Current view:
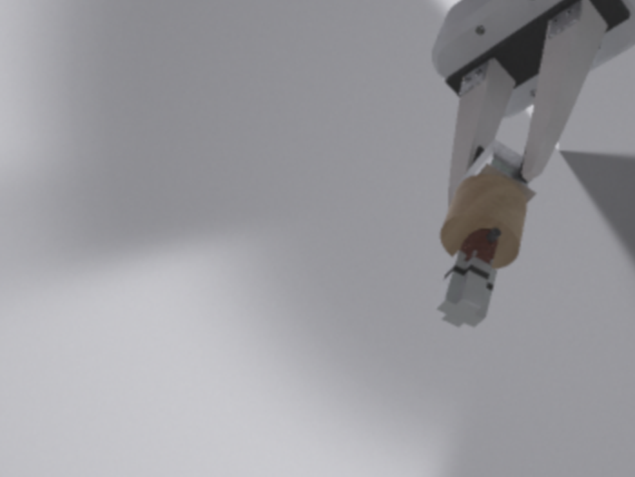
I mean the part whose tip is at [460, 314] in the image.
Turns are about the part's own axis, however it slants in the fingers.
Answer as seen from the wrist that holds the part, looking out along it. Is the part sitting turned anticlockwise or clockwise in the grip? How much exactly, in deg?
18° clockwise
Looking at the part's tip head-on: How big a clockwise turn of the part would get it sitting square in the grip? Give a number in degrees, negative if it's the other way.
18
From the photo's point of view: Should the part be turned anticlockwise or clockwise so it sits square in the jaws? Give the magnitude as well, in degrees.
18° clockwise
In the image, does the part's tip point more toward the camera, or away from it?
Toward
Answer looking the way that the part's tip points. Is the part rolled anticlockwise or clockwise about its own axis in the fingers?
Clockwise
